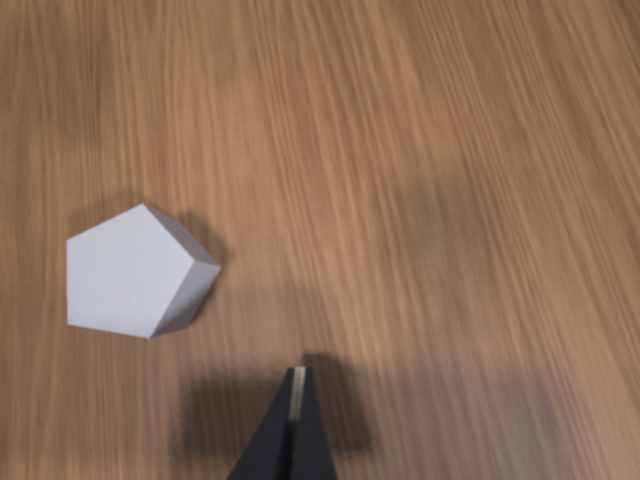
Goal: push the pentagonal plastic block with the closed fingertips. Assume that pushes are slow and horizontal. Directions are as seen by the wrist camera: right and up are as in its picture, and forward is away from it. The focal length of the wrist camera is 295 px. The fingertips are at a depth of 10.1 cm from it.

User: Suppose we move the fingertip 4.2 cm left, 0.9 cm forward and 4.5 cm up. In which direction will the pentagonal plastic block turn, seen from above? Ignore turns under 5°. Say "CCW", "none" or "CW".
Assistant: CCW

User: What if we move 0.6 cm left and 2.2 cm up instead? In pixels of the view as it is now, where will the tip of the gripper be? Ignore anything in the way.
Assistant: [283, 317]

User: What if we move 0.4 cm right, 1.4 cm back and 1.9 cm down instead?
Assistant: [312, 469]
